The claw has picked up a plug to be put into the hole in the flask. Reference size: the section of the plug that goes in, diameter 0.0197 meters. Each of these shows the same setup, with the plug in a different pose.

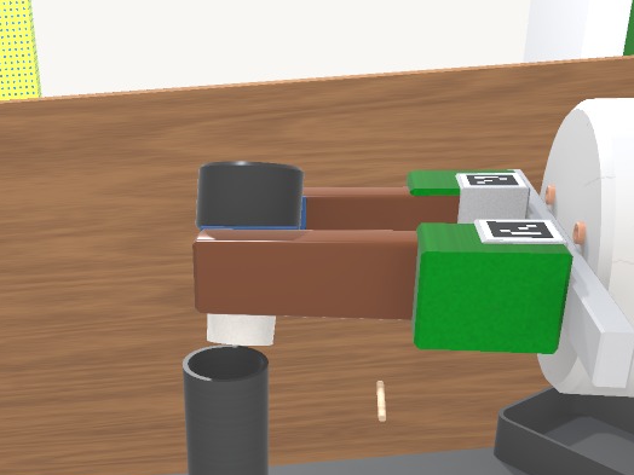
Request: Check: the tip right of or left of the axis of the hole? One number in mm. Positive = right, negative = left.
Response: 4.0

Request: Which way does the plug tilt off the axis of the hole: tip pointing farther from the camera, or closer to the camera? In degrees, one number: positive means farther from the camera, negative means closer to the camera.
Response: -18

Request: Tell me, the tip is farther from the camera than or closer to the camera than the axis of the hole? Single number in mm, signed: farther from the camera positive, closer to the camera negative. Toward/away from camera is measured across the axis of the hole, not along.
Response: 2.8
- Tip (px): (239, 341)
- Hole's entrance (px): (225, 362)
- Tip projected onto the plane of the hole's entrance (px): (239, 357)
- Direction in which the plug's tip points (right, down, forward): [-0.05, 0.99, 0.13]
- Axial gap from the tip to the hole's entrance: 4.8 mm

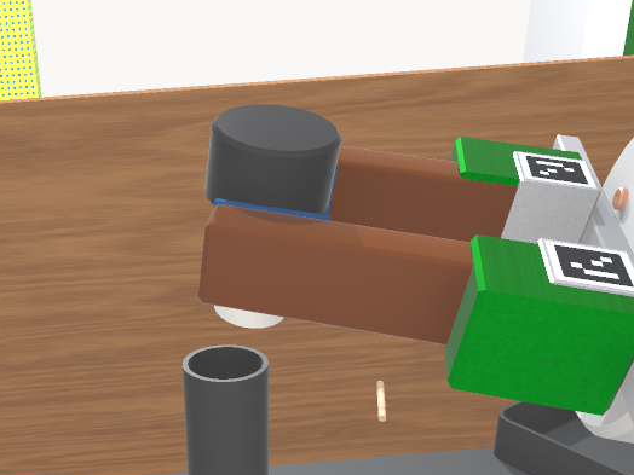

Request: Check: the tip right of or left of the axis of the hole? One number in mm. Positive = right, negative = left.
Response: 6.5

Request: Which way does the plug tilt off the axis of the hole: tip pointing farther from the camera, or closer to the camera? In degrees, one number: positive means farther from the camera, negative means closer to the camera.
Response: 12

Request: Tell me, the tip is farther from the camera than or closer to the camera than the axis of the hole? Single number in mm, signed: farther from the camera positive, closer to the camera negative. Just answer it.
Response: -11.5
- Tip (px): (249, 307)
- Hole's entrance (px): (225, 362)
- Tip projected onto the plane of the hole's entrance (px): (250, 381)
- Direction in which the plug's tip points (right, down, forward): [-0.05, 0.79, 0.61]
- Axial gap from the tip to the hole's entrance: 20.4 mm

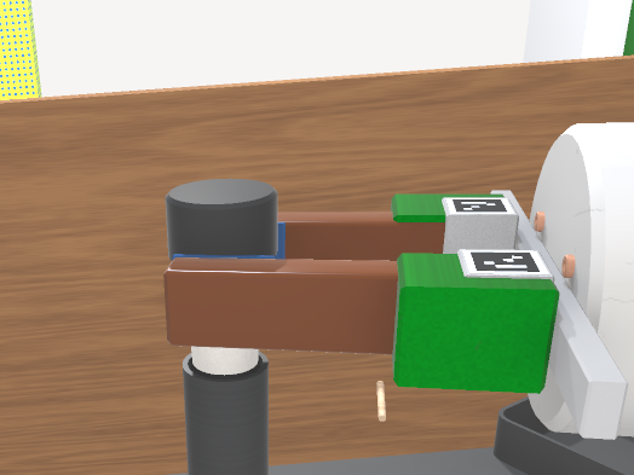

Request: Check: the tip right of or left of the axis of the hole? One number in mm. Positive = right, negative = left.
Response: 0.0

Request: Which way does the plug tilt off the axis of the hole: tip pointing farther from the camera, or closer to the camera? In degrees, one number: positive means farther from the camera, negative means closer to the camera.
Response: 0

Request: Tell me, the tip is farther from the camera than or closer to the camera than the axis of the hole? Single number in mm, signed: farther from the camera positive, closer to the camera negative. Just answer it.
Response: 0.0
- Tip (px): (225, 360)
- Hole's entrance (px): (225, 362)
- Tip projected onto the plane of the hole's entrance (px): (225, 362)
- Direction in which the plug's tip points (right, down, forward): [0.06, 0.90, 0.43]
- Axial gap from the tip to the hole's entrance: 0.6 mm

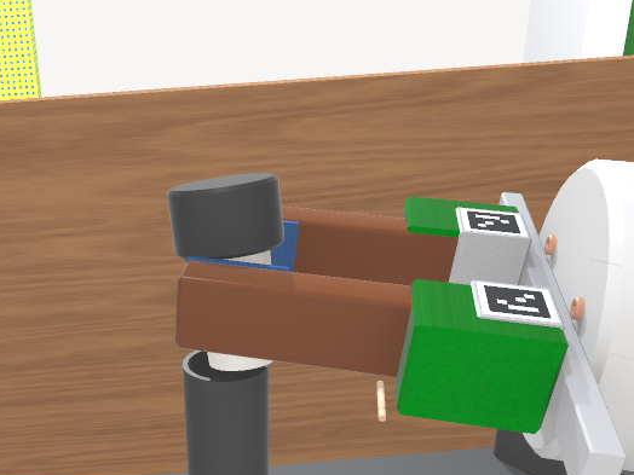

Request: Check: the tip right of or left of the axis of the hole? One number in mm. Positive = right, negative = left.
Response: 4.7

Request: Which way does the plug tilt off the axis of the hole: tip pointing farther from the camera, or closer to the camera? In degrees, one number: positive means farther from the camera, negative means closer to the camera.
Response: -8

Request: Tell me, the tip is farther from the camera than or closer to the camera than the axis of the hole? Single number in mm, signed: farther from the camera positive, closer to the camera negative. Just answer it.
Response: -5.4
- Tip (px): (242, 359)
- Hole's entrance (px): (225, 362)
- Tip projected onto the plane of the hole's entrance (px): (243, 370)
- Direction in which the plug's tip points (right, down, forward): [0.15, 0.94, 0.29]
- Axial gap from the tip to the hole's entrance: 3.3 mm

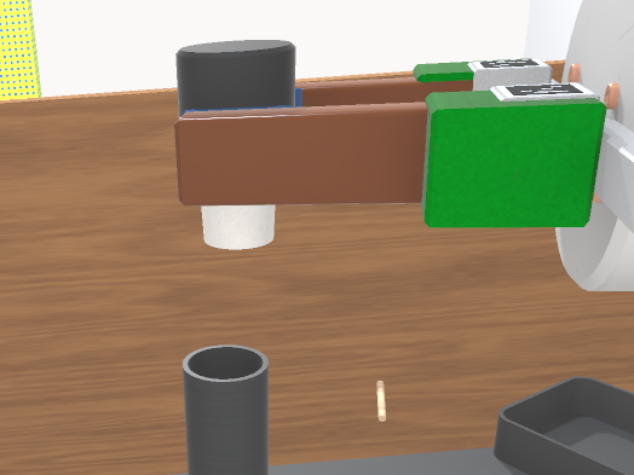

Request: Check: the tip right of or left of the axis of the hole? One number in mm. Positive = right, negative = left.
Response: 4.2

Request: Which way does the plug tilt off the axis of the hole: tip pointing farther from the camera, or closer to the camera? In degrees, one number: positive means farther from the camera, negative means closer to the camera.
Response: 1

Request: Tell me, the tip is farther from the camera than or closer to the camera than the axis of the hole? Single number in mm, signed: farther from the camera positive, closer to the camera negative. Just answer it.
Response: 2.9
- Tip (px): (238, 238)
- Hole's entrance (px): (225, 362)
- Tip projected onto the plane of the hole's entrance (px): (240, 357)
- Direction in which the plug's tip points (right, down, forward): [0.06, 0.90, 0.44]
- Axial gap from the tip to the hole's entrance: 33.7 mm

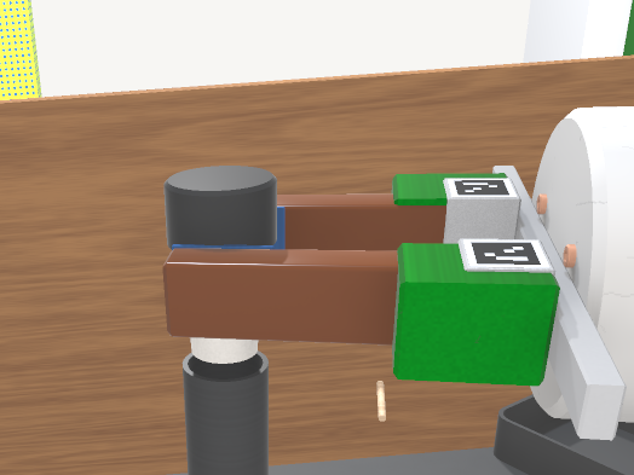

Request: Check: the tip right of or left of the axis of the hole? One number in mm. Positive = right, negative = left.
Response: -0.1

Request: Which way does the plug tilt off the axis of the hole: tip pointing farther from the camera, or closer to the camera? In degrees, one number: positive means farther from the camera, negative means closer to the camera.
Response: 0

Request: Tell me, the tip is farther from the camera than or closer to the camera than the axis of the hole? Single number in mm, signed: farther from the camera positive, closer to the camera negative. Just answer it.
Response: 0.0
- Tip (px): (224, 349)
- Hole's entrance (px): (225, 362)
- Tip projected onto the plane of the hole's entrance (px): (224, 362)
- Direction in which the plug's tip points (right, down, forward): [0.06, 0.90, 0.43]
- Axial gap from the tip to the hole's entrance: 4.0 mm

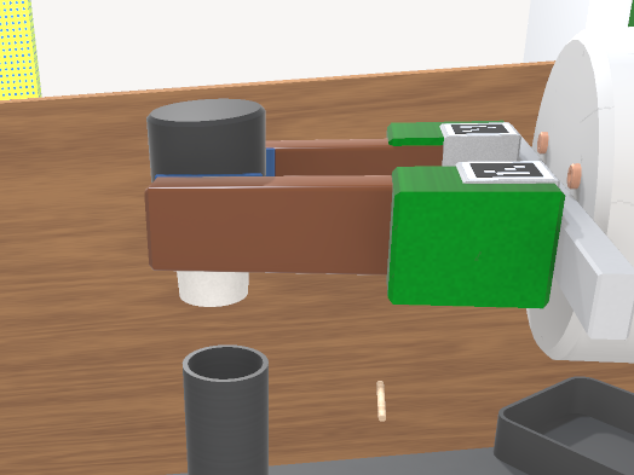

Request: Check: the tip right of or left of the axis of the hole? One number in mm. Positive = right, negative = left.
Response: -2.5

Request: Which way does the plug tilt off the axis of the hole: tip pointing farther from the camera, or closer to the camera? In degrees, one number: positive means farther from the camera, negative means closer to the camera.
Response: 2

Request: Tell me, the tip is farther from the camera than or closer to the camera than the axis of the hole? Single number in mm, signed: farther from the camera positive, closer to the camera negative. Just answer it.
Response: -1.4
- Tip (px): (213, 292)
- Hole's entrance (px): (225, 362)
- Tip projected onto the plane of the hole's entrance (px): (215, 364)
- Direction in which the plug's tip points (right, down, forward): [0.08, 0.88, 0.46]
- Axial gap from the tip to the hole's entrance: 20.6 mm
